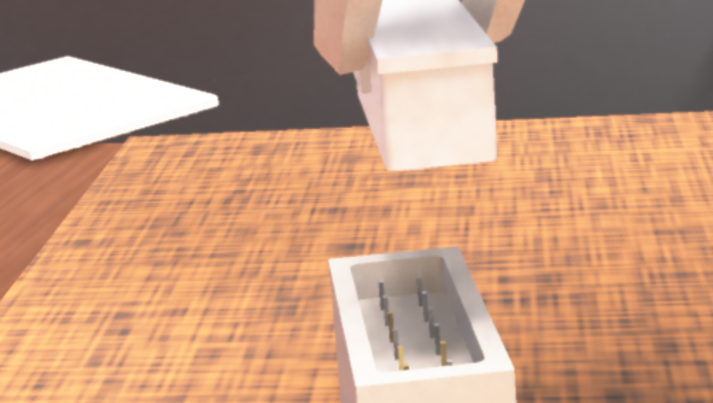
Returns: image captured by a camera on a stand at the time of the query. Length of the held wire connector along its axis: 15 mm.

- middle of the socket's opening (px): [412, 309]
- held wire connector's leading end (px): [422, 125]
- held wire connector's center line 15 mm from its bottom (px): [415, 21]
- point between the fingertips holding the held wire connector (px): [412, 47]
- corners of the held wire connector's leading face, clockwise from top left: [357, 93], [451, 84], [499, 162], [387, 173]
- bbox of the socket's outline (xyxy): [349, 254, 487, 373]
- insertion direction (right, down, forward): [0.08, 0.96, 0.27]
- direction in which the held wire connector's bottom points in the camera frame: [0.08, 0.96, 0.27]
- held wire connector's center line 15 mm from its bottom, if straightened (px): [415, 21]
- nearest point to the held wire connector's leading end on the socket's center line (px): [399, 126]

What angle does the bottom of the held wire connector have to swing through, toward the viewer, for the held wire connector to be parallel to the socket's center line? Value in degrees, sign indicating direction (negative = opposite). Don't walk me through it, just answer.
0.1

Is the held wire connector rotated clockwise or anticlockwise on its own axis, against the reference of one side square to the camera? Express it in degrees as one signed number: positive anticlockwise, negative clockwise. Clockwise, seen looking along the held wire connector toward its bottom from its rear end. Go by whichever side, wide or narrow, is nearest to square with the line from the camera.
6.9
